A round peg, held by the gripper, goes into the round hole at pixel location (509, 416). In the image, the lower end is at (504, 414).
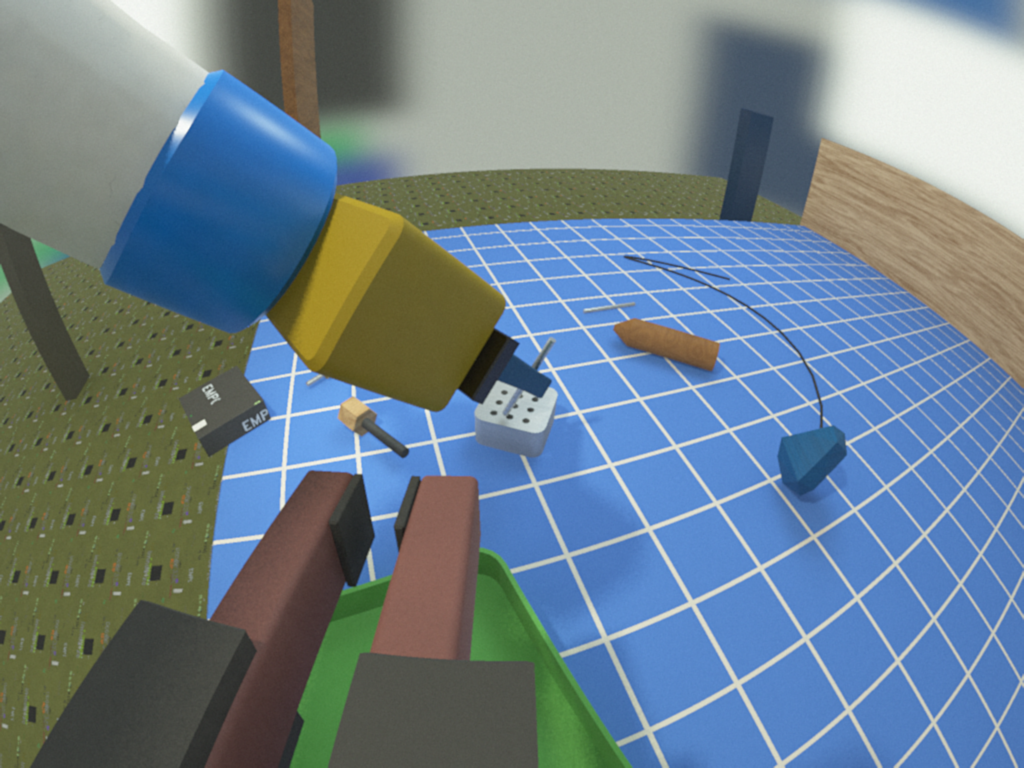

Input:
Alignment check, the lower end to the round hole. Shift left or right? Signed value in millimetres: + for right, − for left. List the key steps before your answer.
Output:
Lower end at (504, 414), round hole at (509, 416)
Gap along the axis ≈ 2.8 mm
Pushed straight in, it lands at (504, 418)
Its miss has a component of 5.7 px left
Scale that way ≈ 1.59 px/mm
Offset = 5.7 / 1.59 = 3.6 mm
So: 3.6

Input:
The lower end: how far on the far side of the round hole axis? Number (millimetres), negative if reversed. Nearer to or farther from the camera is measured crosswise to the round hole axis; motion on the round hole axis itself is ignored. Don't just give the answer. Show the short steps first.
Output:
Lower end at (504, 414), round hole at (509, 416)
Gap along the axis ≈ 2.8 mm
Pushed straight in, it lands at (504, 418)
Its miss has a component of 1.5 px closer to the camera
Scale that way ≈ 1.1 px/mm
Offset = 1.5 / 1.1 = 1.4 mm
So: -1.4

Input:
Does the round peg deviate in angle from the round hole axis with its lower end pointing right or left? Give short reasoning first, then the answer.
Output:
Lower end at (504, 414)
50 mm back along its center line: (542, 355)
If it were straight, that would be at (506, 349)
The difference has a component of 36.7 px right
At about 1.8 px/mm, that's 36.7 / 1.8 = 20.4 mm
Its upper end leans asin(20.4 / 50) = 24° that way, so its lower end points left
So: Left

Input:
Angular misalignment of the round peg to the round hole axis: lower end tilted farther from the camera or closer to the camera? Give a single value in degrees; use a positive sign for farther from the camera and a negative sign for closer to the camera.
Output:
-1
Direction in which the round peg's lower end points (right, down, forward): [-0.44, 0.70, 0.56]
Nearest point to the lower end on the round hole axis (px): (509, 413)
